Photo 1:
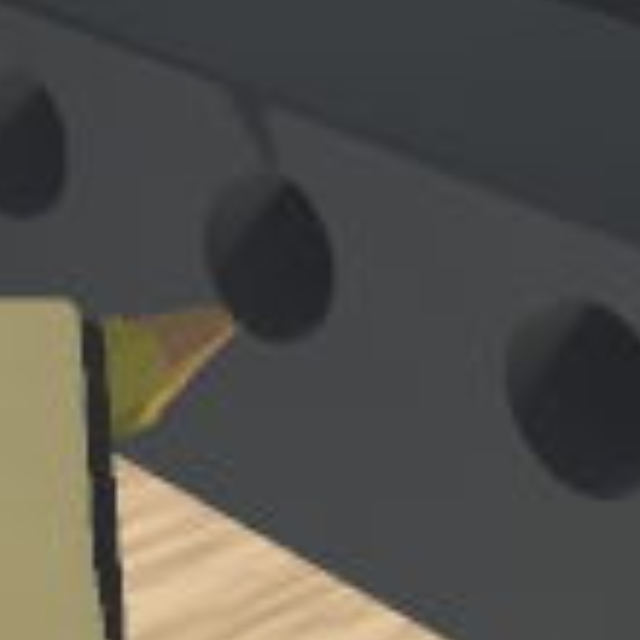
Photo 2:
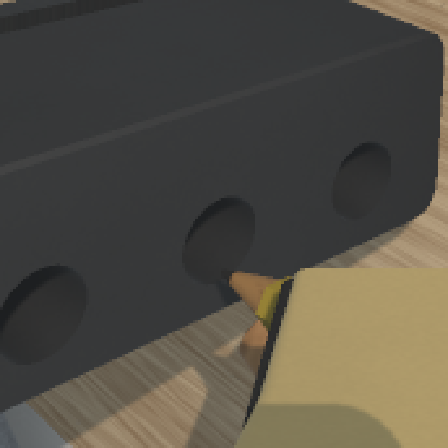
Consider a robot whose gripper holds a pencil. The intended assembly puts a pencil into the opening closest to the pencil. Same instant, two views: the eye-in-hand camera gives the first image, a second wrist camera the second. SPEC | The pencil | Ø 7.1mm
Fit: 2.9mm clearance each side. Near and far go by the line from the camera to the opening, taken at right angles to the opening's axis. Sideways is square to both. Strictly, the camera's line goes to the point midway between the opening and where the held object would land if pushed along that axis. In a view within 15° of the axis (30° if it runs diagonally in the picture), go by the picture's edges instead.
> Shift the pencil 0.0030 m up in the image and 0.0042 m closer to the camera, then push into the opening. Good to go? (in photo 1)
No. That move goes the wrong way. Swing the pencil's back end 5.7 degrees up in the image, pivoting on its leading end. Shift the pencil 0.0030 m up in the image and 0.0042 m farther from the camera. Then push it straight in.
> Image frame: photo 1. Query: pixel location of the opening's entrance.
x=267, y=254
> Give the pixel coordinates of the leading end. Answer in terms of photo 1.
x=251, y=306
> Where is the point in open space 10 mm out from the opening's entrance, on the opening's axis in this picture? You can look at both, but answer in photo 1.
x=172, y=285
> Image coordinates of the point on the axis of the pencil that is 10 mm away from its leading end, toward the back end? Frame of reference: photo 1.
x=154, y=356
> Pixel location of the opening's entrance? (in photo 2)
x=220, y=240
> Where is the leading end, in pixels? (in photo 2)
x=223, y=272
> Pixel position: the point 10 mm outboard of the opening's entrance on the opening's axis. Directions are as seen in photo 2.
x=265, y=268
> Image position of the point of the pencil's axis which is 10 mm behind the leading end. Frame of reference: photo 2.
x=268, y=298
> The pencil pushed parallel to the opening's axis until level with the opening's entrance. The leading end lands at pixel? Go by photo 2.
x=190, y=250
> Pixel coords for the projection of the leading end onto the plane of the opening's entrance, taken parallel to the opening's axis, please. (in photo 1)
x=320, y=282
